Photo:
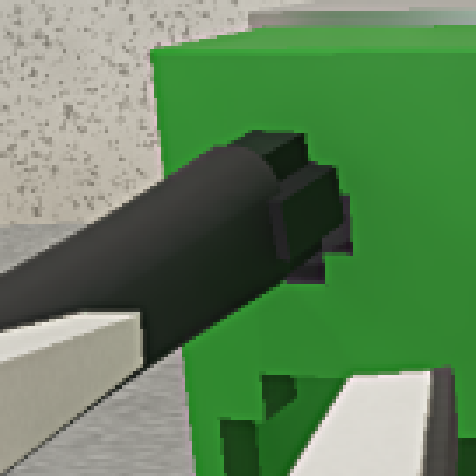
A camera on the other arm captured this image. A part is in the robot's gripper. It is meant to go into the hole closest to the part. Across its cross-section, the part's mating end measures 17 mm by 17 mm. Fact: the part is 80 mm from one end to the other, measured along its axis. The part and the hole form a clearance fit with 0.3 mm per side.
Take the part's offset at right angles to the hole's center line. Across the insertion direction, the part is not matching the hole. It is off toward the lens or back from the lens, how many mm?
Toward the lens, 3.3 mm.

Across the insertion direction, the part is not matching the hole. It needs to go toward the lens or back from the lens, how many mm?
Back from the lens, 3.3 mm.

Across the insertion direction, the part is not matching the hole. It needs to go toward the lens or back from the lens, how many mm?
Back from the lens, 3.3 mm.

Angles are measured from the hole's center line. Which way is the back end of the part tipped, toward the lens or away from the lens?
Away from the lens

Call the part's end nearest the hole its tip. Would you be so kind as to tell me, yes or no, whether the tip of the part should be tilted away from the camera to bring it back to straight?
Yes

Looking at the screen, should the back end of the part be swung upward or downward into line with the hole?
upward

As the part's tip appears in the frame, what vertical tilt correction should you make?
Tip tilted down

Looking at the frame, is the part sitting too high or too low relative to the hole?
Too high

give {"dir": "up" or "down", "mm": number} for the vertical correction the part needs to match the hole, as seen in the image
{"dir": "down", "mm": 4.4}

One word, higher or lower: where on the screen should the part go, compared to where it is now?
lower
